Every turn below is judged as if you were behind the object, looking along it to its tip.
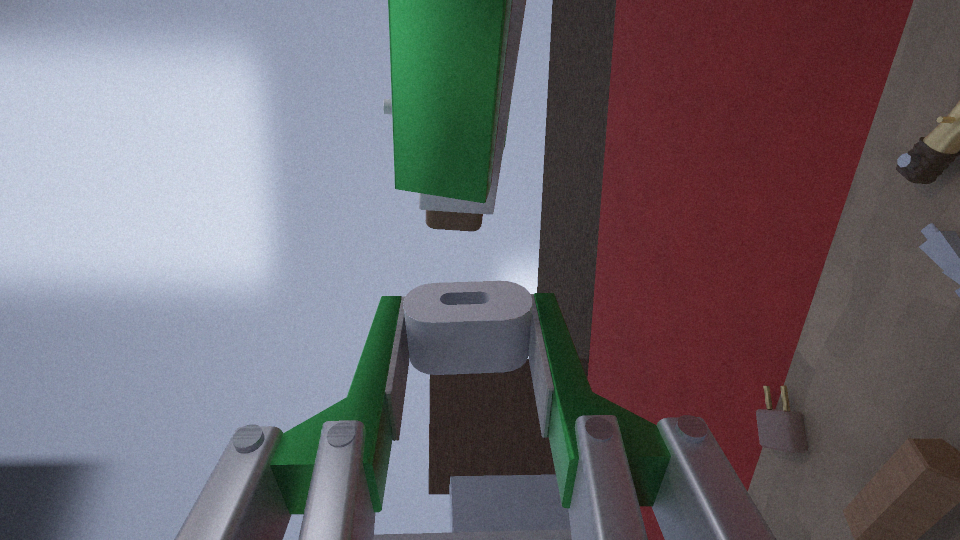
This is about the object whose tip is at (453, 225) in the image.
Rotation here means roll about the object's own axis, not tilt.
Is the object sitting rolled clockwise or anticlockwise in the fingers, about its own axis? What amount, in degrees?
13.0 degrees anticlockwise

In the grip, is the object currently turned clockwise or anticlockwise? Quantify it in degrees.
13.0 degrees anticlockwise
